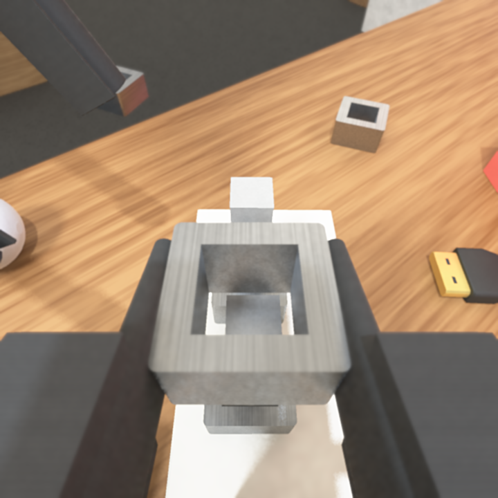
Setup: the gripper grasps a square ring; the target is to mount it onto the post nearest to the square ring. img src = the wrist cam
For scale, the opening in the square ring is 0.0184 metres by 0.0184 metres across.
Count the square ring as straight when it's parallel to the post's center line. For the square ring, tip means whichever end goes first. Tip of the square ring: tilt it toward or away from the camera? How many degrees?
Away, 3.3°
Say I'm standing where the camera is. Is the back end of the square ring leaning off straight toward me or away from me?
Away
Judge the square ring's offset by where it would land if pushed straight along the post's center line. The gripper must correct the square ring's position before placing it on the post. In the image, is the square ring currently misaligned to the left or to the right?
To the left
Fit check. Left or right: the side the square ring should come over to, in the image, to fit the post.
Right
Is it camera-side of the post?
Yes.
